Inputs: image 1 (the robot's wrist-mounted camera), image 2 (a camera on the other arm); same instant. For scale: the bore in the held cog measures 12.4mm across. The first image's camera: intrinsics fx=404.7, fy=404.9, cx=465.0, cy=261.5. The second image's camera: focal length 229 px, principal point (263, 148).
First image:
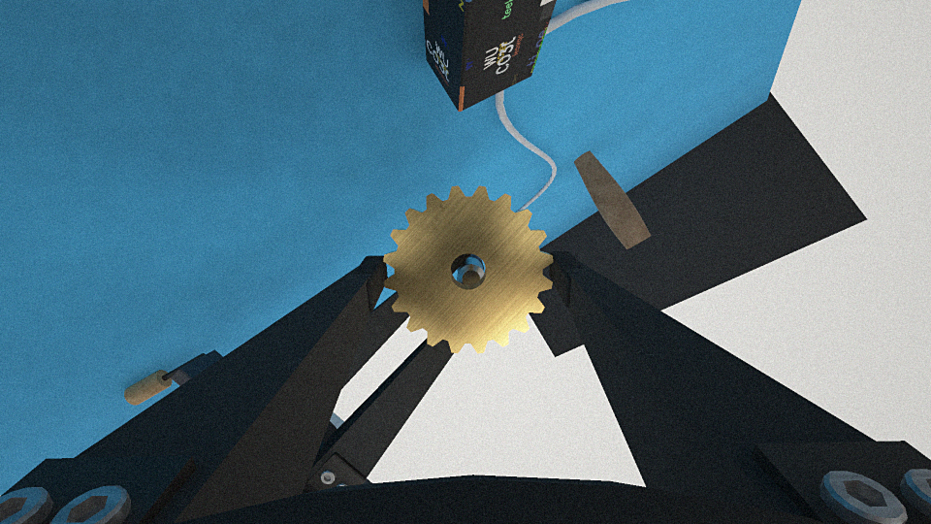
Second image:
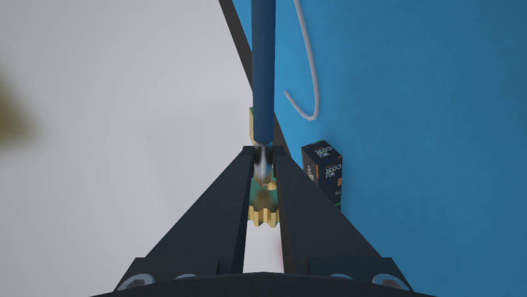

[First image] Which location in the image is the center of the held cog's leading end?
(468, 268)
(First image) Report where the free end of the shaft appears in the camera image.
(471, 279)
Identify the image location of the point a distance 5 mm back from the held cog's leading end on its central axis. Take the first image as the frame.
(468, 269)
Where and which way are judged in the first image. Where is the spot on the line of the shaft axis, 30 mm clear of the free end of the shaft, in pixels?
(472, 295)
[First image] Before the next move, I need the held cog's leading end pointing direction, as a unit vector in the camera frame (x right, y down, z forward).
[0.00, -0.12, 0.99]
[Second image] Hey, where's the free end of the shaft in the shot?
(263, 182)
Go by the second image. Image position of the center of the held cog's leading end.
(269, 185)
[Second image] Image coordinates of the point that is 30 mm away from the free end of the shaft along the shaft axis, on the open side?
(263, 222)
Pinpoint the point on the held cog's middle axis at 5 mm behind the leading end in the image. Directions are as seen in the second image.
(269, 191)
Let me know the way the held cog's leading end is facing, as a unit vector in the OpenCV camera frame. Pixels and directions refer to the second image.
[0.00, -0.94, -0.35]
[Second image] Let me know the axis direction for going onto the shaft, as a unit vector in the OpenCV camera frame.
[0.00, -0.94, -0.35]
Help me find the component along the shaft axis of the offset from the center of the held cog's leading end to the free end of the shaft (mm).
3.2
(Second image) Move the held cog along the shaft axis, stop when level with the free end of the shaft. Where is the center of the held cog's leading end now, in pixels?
(269, 180)
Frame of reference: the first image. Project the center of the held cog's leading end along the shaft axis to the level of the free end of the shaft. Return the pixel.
(468, 266)
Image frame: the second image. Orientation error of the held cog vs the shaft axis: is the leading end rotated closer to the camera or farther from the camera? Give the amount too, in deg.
0.0°
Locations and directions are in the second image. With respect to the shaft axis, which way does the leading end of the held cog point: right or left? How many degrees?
0.0°
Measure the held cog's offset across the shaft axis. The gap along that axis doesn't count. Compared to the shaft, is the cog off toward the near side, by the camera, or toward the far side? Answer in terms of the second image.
Toward the far side, 2.6 mm.
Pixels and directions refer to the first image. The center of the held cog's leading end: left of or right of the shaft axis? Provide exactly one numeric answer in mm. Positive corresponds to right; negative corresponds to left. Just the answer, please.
-1.1
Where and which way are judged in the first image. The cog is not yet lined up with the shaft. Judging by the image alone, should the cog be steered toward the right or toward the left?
Toward the right
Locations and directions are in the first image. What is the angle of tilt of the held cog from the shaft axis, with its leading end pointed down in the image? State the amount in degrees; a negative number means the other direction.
0.0
